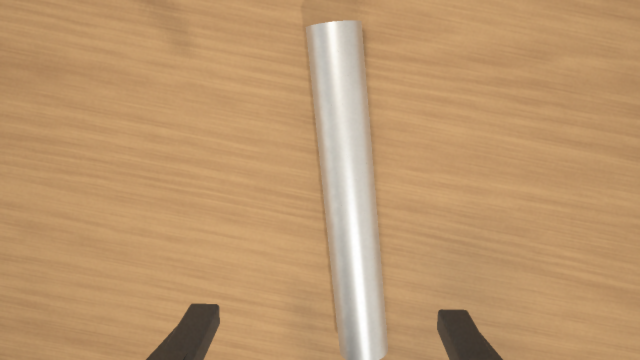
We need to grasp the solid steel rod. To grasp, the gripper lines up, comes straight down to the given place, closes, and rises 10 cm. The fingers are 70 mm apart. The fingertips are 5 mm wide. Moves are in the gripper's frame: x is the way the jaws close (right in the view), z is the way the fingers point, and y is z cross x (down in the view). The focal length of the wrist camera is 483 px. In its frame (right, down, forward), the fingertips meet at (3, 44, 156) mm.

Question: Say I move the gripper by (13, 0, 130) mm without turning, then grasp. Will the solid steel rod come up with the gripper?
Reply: No
